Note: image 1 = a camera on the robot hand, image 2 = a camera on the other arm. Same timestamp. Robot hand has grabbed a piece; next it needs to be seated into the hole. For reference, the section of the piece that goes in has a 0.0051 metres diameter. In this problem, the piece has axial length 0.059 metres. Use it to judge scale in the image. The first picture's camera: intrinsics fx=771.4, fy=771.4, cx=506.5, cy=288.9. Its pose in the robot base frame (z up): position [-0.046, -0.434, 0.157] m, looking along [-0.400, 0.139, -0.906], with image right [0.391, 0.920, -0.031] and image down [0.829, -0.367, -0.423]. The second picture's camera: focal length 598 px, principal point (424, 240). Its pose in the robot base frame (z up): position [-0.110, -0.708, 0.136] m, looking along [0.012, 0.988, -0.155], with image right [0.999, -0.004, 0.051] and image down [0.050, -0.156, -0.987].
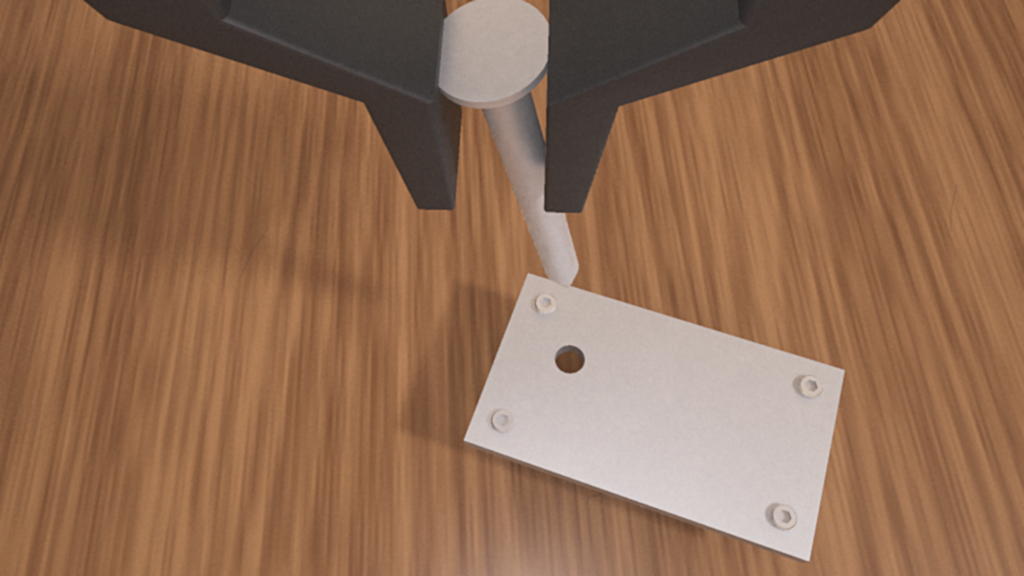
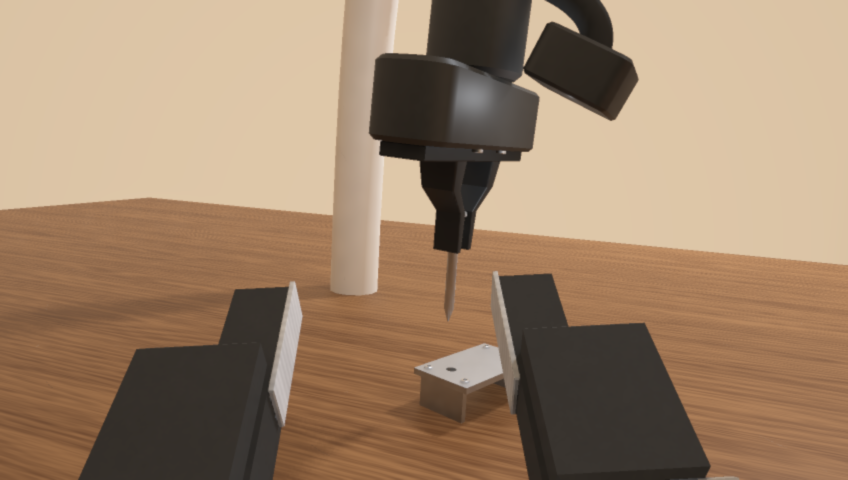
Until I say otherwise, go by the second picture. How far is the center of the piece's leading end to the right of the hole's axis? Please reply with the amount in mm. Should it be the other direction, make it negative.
-3
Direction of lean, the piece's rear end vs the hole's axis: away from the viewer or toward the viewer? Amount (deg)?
10 degrees toward
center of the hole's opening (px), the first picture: (569, 359)
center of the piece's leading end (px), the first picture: (567, 285)
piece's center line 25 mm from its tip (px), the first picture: (544, 216)
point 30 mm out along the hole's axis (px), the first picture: (578, 292)
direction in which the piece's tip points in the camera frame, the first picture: [0.19, 0.35, 0.92]
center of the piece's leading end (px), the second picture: (447, 321)
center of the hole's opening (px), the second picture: (451, 369)
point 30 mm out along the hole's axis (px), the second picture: (454, 314)
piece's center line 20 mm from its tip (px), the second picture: (450, 285)
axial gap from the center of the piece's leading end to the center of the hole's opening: 26 mm
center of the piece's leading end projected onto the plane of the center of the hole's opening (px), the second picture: (445, 369)
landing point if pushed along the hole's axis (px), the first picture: (562, 344)
